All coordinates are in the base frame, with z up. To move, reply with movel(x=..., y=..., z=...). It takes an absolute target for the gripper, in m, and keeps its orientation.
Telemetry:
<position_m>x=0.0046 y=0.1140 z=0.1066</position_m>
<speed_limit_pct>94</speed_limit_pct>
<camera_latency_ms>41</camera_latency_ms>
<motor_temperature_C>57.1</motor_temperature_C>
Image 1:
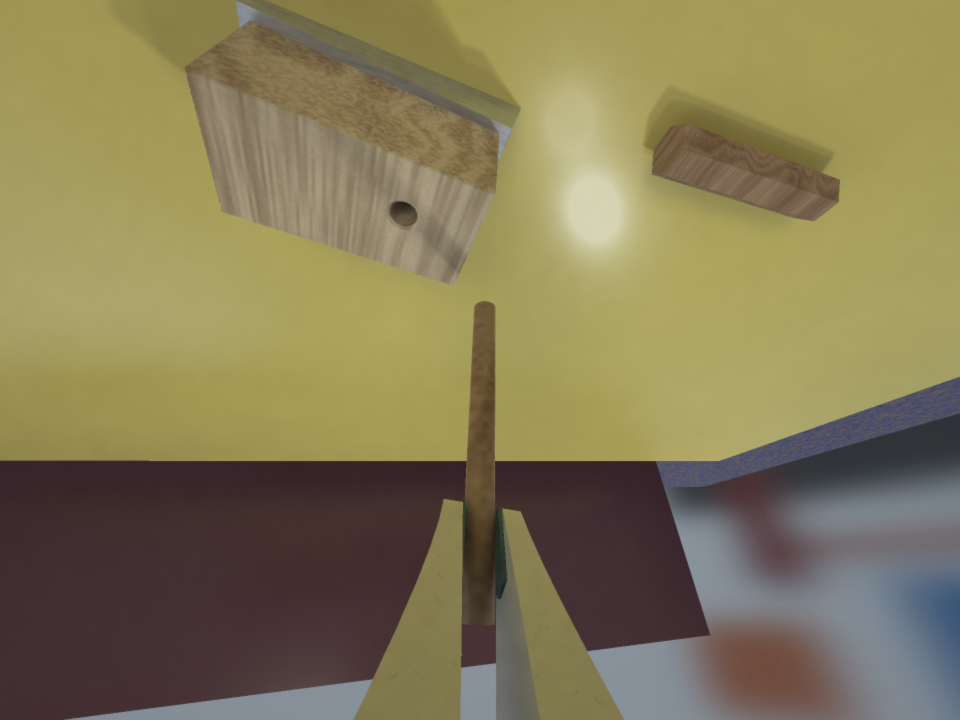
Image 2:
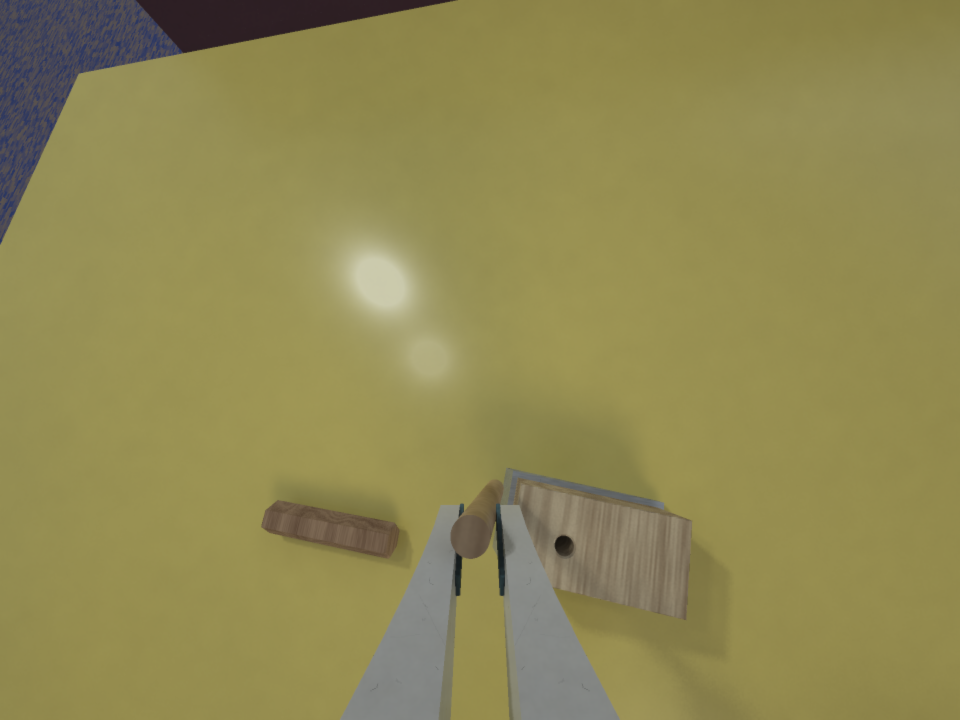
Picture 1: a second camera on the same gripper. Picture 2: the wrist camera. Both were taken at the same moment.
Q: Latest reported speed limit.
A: 94%
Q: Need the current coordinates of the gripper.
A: x=0.0046 y=0.1140 z=0.1066
